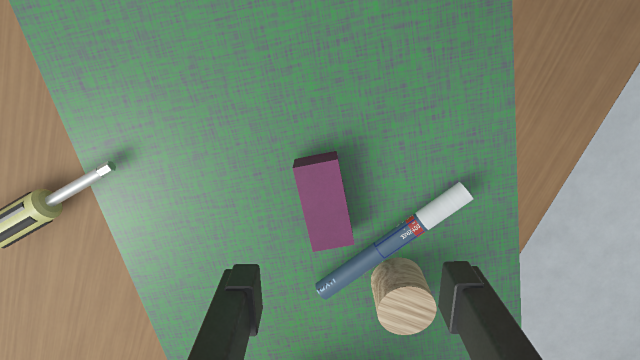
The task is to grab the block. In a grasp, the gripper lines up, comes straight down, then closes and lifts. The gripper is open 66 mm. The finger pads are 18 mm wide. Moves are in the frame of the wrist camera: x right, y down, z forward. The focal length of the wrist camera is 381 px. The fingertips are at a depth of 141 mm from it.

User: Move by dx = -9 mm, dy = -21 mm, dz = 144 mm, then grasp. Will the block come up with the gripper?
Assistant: Yes

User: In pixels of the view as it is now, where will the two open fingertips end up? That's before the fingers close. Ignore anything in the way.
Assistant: (279, 204) and (367, 203)

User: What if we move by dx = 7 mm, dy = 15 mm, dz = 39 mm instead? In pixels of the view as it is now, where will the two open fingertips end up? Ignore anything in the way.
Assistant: (289, 295) and (429, 294)

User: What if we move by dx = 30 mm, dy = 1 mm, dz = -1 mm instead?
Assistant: (342, 291) and (522, 289)

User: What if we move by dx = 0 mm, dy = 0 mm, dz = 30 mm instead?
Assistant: (272, 269) and (419, 267)

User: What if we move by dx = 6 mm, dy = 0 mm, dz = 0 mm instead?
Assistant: (277, 287) and (456, 285)

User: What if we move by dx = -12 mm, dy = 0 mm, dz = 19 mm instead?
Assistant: (239, 274) and (396, 272)

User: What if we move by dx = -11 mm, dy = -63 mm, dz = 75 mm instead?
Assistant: (261, 139) and (378, 137)

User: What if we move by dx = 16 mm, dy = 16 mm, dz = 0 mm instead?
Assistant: (303, 329) and (482, 327)

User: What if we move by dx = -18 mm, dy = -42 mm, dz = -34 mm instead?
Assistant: (178, 173) and (413, 169)
